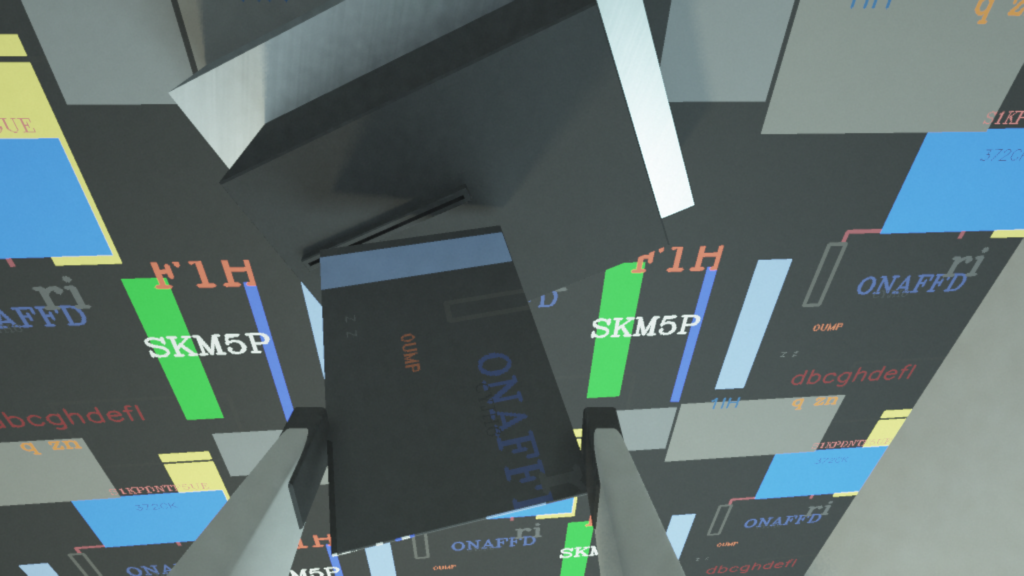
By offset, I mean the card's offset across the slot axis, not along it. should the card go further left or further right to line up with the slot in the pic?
further left
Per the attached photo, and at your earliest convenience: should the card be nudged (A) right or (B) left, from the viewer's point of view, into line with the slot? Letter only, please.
B
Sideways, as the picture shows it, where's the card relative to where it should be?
Too far right
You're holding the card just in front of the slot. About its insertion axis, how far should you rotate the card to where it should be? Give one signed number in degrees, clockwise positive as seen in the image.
-23.5°
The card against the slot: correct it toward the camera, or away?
away
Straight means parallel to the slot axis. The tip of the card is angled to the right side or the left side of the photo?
It is angled to the left side.
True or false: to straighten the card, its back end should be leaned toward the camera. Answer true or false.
true
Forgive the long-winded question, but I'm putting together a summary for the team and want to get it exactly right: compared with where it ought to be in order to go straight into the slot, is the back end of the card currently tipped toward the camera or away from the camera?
Away
